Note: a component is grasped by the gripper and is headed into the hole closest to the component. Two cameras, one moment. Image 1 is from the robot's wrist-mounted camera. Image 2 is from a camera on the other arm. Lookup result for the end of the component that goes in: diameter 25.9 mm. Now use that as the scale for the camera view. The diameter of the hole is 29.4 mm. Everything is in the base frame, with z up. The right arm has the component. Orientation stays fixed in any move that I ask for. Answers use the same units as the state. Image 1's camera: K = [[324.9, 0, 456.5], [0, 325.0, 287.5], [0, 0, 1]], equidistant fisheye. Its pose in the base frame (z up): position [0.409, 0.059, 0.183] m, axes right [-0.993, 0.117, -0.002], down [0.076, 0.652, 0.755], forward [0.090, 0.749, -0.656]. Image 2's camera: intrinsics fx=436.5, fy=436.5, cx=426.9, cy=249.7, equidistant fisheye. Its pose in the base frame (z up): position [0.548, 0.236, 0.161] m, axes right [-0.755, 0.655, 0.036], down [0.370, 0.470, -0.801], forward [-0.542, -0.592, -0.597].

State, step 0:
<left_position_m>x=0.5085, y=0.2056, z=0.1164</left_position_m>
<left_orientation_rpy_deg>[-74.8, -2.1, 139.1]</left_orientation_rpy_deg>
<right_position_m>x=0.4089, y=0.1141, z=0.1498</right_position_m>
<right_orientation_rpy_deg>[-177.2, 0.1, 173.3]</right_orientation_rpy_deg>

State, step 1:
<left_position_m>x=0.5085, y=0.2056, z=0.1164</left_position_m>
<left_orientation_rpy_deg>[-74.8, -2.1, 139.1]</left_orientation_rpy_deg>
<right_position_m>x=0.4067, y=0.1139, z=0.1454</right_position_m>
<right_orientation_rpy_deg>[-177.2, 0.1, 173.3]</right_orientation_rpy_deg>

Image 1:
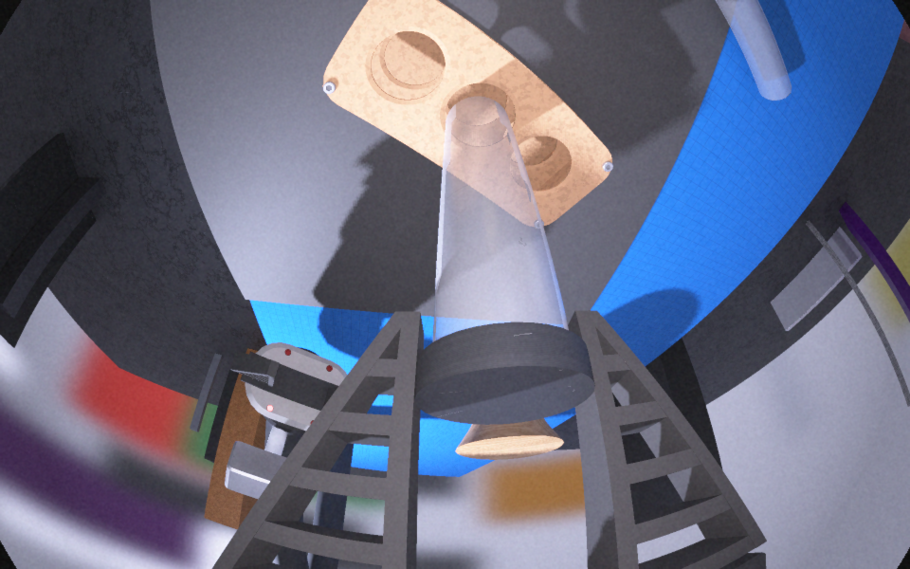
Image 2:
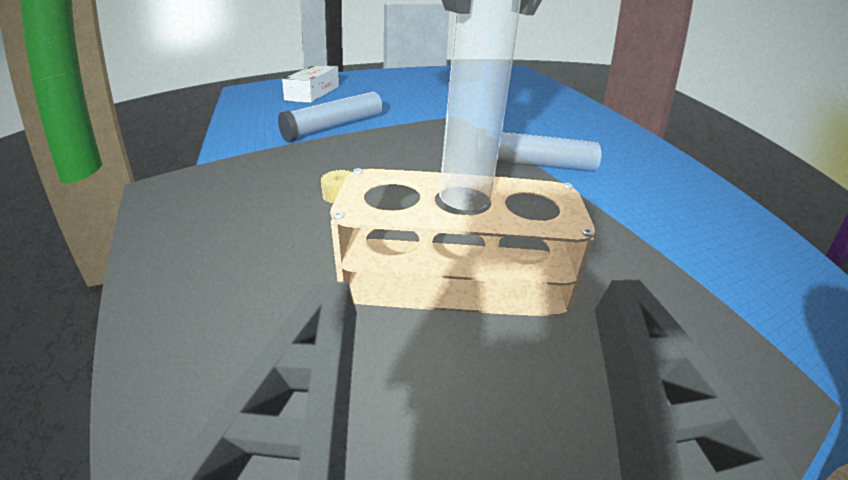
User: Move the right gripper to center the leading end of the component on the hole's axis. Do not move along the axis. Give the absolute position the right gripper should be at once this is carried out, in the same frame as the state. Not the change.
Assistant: x=0.4051, y=0.1114, z=0.1454
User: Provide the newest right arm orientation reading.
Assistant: [-177.2, 0.1, 173.3]
